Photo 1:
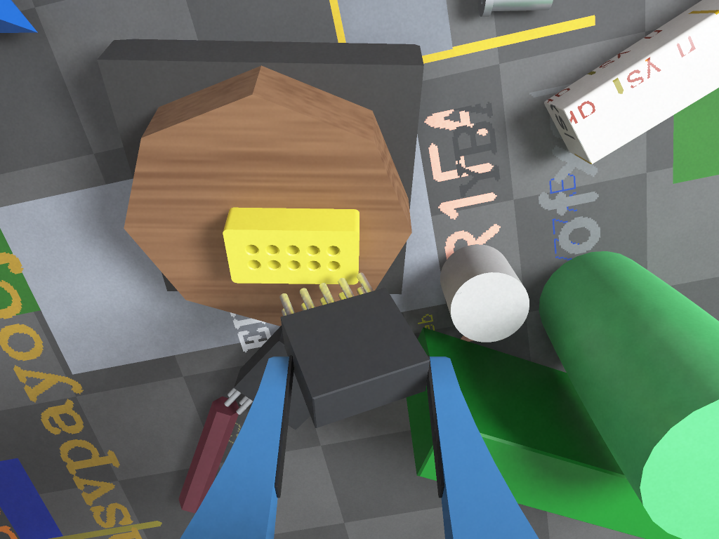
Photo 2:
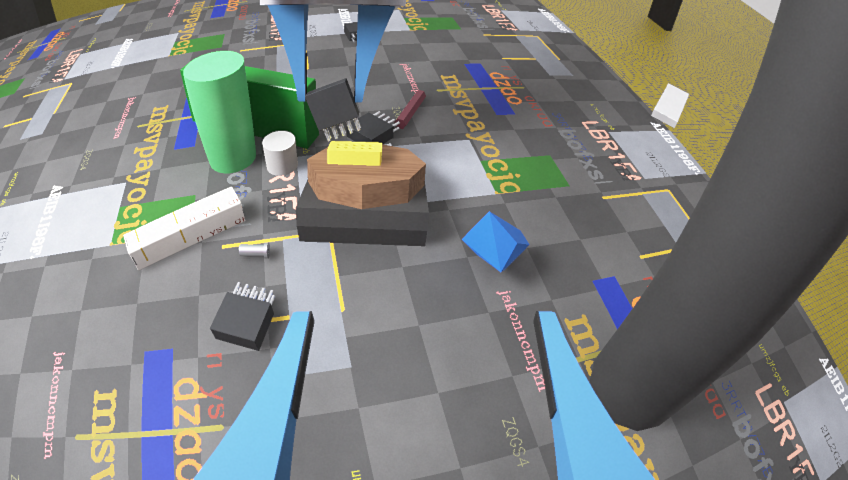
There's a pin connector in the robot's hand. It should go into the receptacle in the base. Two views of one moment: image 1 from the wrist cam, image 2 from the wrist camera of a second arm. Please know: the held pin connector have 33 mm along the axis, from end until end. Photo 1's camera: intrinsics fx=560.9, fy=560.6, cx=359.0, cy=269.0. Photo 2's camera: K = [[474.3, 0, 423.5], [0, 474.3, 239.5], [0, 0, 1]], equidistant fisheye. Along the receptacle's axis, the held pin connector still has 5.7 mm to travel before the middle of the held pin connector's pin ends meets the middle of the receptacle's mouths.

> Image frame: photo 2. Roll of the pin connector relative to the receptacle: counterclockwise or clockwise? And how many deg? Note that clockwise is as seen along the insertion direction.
counterclockwise, 1 degree
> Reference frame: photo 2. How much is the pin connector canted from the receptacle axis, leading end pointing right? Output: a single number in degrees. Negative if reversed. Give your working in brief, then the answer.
Leading end at [344, 134]
30 mm back along its center line: [327, 91]
If it were straight, that would be at [345, 88]
The difference has a component of 17.7 px left
At about 1.62 px/mm, that's 17.7 / 1.62 = 10.9 mm
Its back end leans asin(10.9 / 30) = 21° that way, so its leading end points right
Answer: 21
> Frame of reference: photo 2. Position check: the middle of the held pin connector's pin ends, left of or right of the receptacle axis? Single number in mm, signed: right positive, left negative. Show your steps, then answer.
Leading end at [344, 134], receptacle at [355, 146]
Gap along the axis ≈ 5.7 mm
Pushed straight in, it lands at [344, 142]
Its miss has a component of 11.1 px left
Scale that way ≈ 1.57 px/mm
Offset = 11.1 / 1.57 = 7.1 mm
Answer: -7.1
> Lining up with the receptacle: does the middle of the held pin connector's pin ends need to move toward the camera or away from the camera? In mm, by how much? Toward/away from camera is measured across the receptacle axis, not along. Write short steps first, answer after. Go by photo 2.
Photo 2: leading end at [344, 134], receptacle at [355, 146]
Photo 1: leading end at [323, 293], receptacle at [293, 258]
Let g be the gap along the axis, d the offset away from photo 2's camera, and s the offset to the right in photo 2
s ≈ -7.0 mm
In photo 2 it looks 7.7 mm out along the axis: 0.95 g + 0.33 d = 7.7
In photo 1 it looks 7.8 mm out along the axis: 0.67 g + 0.72 d + 0.18 s = 7.8
Solving: g = 5.5 mm, d = 7.4 mm
Answer: toward, 7.4 mm
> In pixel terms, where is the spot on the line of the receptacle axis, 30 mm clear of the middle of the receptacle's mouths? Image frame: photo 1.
[281, 351]
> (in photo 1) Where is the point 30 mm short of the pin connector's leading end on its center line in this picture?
[367, 383]
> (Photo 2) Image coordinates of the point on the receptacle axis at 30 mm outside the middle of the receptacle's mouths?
[356, 100]
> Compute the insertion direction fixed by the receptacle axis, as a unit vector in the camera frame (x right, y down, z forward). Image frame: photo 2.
[-0.07, 0.86, 0.50]
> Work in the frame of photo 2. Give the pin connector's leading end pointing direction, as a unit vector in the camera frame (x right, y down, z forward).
[0.30, 0.81, 0.50]
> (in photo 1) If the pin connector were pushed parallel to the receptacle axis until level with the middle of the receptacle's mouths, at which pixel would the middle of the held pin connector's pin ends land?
[324, 277]
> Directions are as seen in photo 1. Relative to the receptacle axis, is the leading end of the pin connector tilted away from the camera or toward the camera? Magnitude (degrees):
away, 3 degrees
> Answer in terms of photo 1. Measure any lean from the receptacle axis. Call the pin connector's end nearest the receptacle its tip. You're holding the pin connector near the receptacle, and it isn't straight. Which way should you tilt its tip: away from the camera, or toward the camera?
toward
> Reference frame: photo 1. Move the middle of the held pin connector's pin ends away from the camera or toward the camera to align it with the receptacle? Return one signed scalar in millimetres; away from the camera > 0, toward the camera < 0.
-5.7
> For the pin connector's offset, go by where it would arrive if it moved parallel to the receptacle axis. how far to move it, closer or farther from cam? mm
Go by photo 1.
closer, 5.7 mm
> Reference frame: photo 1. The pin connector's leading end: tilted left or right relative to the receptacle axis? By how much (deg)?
left, 21 degrees
